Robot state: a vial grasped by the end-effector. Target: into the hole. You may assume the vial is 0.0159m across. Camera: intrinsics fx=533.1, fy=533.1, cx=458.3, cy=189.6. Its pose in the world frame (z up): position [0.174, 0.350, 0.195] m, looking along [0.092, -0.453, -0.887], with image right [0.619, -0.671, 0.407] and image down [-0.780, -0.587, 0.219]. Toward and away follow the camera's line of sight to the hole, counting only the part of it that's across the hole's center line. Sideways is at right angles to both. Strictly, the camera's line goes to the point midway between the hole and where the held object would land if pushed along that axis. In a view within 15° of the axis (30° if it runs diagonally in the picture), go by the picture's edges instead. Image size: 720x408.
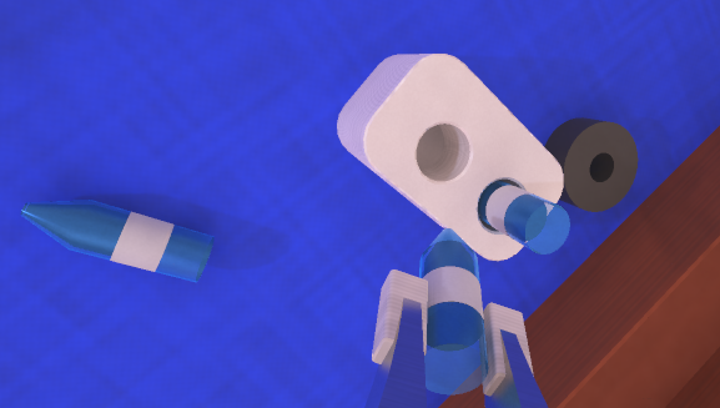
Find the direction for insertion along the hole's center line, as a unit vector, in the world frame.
[0.00, 0.00, -1.00]
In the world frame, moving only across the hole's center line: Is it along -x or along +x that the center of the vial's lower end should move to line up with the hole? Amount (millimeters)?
20 mm +x
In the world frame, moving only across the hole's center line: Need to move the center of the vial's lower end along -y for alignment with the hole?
No
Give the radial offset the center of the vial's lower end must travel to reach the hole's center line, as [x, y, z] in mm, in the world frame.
[19.5, 9.6, 0.0]
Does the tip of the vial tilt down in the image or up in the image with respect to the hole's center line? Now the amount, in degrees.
26° up
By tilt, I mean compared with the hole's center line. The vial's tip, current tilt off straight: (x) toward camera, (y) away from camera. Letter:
y
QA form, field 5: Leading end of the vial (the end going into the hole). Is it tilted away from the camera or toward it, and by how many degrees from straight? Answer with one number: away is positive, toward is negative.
9°
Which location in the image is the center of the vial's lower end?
(448, 233)
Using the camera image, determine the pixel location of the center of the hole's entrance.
(444, 153)
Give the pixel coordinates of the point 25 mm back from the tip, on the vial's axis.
(449, 290)
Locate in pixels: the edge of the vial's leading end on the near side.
(442, 230)
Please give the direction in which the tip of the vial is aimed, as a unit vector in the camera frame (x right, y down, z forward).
[-0.03, -0.51, 0.86]
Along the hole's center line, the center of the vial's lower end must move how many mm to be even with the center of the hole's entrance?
17 mm
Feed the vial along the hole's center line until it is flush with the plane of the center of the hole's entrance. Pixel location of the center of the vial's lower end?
(427, 218)
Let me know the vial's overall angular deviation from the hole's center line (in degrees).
28
